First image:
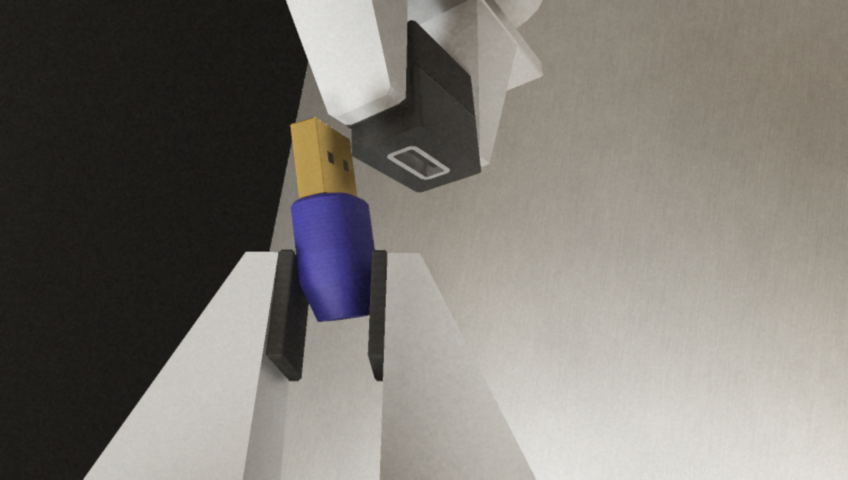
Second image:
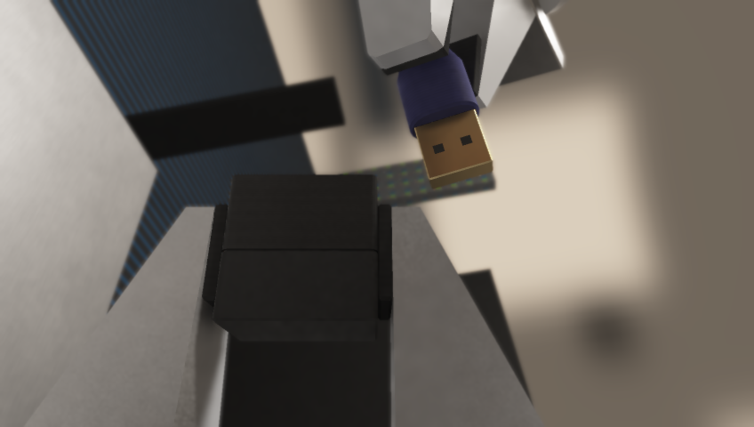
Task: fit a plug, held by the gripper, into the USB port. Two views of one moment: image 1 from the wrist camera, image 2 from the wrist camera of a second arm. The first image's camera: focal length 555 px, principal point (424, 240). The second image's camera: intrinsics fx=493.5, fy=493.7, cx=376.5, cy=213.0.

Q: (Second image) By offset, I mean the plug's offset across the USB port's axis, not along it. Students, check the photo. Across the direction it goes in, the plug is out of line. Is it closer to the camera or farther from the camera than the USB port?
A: Farther

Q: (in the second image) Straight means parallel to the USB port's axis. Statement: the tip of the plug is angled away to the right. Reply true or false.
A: true

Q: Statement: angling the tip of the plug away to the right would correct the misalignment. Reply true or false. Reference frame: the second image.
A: false

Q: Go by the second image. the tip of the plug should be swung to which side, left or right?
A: left

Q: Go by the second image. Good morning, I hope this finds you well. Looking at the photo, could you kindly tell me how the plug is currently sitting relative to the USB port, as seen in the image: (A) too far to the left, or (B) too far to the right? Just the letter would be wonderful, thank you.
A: B
